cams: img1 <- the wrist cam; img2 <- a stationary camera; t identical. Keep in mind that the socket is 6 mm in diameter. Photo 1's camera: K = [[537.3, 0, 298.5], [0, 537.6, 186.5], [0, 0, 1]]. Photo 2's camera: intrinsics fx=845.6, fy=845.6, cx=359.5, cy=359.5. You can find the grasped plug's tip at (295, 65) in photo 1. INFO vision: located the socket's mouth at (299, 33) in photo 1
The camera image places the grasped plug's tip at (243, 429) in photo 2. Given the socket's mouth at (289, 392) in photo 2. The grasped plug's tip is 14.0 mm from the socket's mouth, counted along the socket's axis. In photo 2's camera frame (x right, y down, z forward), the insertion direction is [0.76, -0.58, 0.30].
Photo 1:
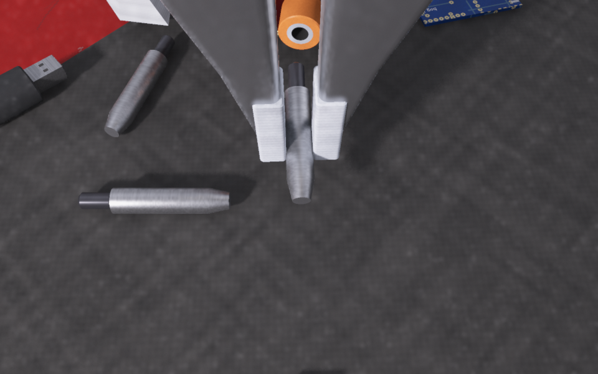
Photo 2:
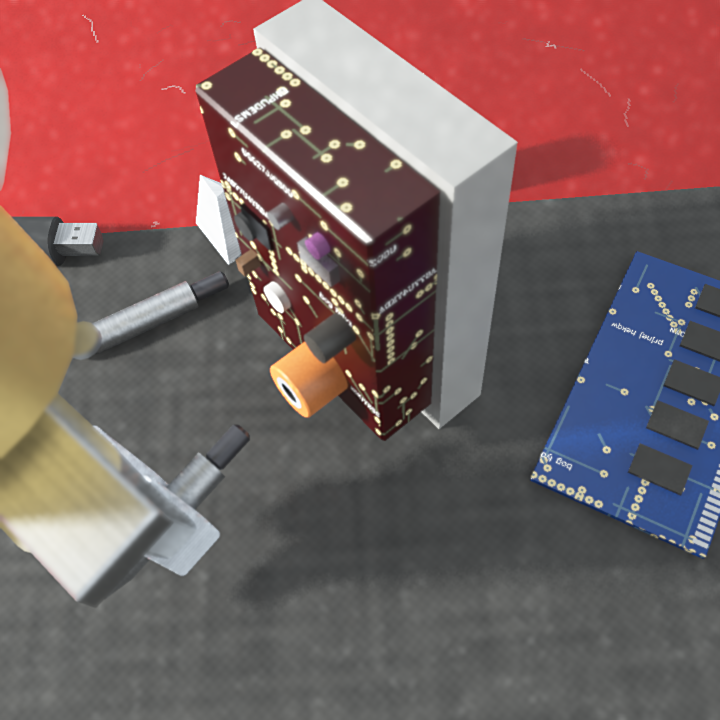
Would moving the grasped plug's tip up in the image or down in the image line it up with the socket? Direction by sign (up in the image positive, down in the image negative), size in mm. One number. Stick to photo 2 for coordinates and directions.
1
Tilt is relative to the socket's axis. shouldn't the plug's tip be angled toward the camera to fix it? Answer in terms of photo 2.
no
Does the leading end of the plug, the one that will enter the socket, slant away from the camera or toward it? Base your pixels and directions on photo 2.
toward
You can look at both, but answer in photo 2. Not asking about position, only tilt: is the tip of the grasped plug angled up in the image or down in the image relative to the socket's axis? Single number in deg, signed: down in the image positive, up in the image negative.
-11
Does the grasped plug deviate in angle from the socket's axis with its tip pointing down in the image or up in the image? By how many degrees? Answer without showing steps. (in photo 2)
11° up
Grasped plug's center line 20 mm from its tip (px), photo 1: (298, 117)
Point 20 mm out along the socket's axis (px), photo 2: (222, 443)
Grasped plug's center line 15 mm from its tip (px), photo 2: (200, 477)
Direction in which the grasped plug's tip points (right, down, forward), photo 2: [0.65, -0.73, 0.22]
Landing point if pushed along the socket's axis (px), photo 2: (289, 395)
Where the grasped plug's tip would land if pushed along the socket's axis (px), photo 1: (299, 36)
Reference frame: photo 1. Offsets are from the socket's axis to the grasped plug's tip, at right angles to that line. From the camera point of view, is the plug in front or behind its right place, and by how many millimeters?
Behind, 1 mm
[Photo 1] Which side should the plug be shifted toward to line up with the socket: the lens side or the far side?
the lens side
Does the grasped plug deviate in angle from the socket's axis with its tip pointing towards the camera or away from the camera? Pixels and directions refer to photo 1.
Towards
